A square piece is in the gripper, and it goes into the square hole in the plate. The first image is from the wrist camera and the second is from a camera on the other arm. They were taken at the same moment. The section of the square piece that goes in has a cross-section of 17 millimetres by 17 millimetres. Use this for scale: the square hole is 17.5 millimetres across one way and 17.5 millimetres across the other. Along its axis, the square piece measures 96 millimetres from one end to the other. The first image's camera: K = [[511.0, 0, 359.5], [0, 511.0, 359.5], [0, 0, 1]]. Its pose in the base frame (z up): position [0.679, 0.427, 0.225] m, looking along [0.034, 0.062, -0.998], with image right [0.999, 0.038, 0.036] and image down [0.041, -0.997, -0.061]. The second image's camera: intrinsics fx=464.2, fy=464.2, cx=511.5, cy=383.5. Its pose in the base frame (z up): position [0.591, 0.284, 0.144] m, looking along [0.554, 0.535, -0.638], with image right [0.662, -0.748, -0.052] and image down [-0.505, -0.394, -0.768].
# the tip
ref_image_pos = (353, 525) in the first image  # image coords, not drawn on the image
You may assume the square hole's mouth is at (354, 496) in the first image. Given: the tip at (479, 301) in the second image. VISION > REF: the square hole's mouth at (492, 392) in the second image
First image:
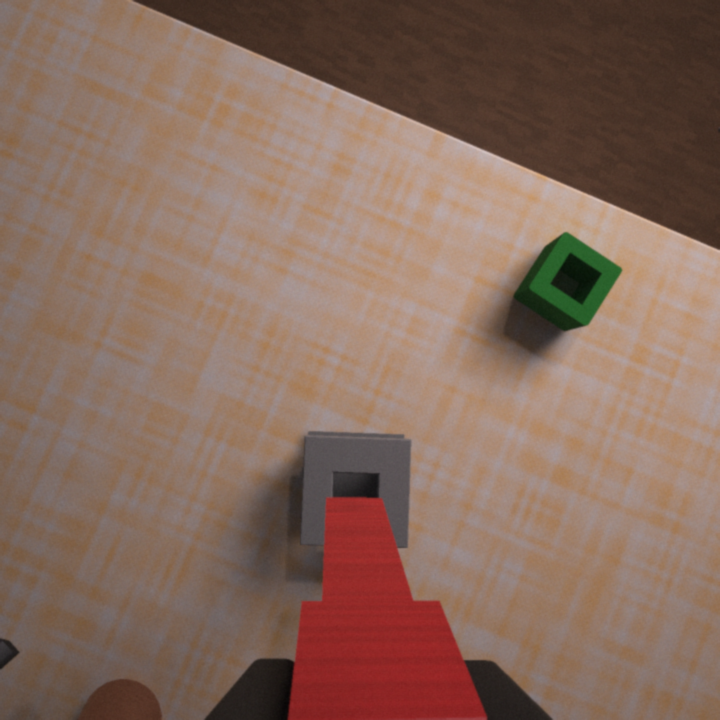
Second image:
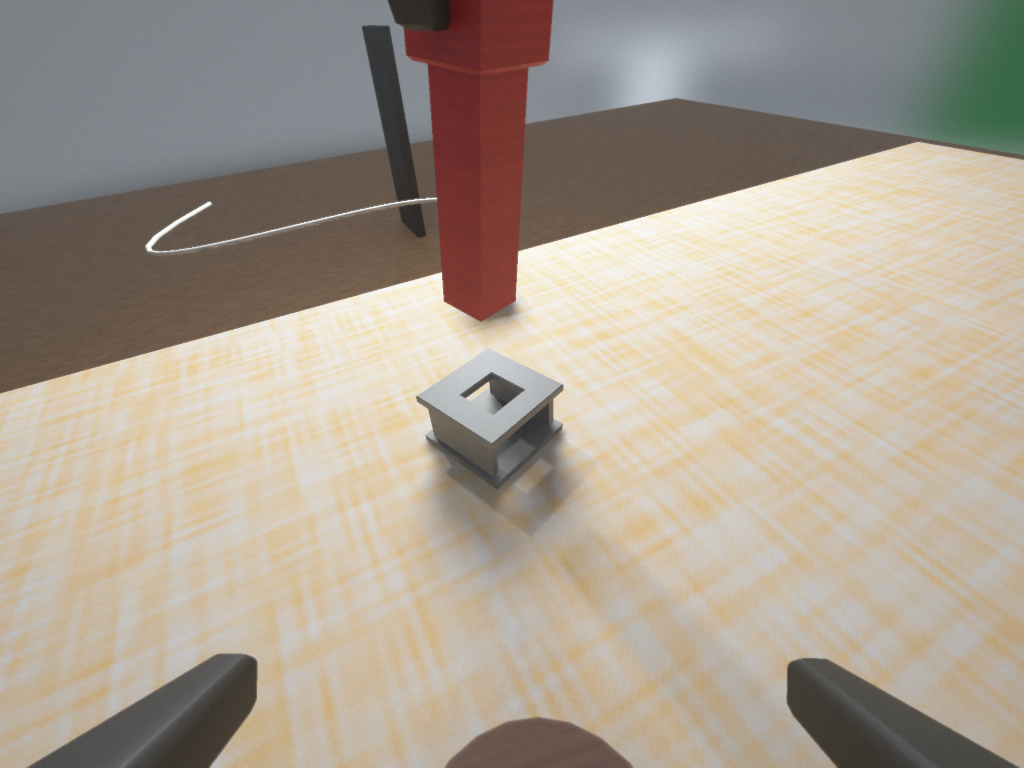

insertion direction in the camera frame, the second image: [0.05, 0.77, 0.64]
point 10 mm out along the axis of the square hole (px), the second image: (490, 372)
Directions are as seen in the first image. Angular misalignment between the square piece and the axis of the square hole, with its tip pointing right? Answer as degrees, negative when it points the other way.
-1
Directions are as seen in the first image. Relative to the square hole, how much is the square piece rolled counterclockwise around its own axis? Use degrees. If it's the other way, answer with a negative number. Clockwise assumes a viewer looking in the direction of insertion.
1
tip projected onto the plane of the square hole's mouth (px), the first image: (350, 497)
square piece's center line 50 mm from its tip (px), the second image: (478, 138)
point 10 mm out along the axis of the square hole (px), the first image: (355, 502)
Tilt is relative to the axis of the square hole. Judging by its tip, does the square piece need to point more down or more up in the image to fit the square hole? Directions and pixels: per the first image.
down
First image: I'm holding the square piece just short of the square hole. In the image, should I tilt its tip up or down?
Down
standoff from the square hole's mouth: 41.5 mm
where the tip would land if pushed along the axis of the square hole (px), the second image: (490, 394)
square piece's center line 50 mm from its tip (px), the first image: (363, 613)
